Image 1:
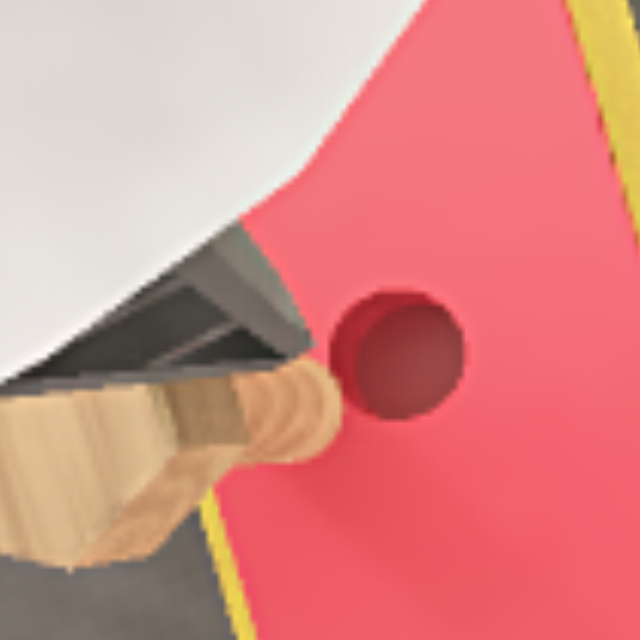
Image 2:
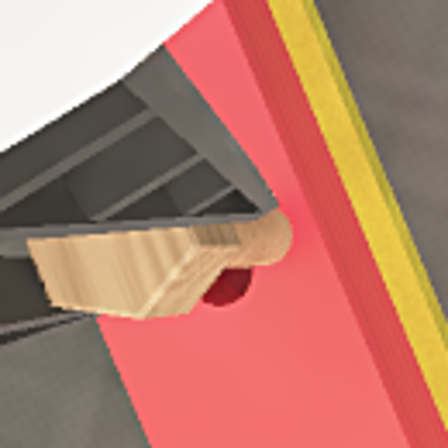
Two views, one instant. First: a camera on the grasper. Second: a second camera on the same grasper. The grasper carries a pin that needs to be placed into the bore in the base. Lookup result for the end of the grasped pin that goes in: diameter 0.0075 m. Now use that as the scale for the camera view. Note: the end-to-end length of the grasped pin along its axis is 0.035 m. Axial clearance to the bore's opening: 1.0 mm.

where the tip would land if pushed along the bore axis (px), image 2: (265, 234)
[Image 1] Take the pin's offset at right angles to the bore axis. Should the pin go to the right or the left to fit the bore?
It should go to the right.
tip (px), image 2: (261, 234)
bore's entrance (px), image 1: (397, 354)
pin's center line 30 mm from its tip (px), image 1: (67, 410)
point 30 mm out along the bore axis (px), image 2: (45, 306)
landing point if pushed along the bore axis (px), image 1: (292, 408)
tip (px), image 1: (288, 407)
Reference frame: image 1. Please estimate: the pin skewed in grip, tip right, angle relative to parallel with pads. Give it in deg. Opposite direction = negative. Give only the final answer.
0
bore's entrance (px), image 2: (217, 269)
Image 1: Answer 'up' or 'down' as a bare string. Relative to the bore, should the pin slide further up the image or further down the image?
up
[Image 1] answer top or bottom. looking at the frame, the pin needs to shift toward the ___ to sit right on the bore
top
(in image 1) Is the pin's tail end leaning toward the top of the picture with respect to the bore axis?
no
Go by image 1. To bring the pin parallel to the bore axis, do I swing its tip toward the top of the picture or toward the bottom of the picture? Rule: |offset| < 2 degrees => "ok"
down
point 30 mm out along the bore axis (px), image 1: (284, 295)
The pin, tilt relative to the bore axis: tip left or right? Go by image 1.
right
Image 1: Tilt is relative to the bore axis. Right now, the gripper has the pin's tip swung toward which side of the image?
Right
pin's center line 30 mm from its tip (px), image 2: (135, 233)
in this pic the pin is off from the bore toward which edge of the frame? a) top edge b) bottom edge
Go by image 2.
a
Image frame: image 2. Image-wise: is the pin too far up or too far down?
Too far up
